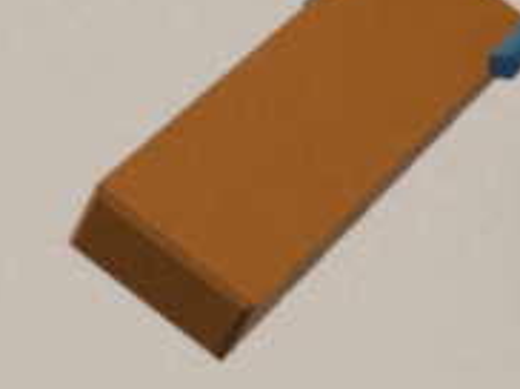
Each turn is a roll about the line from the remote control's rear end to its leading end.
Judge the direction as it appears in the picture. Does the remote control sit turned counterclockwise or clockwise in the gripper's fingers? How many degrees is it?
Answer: 25° clockwise
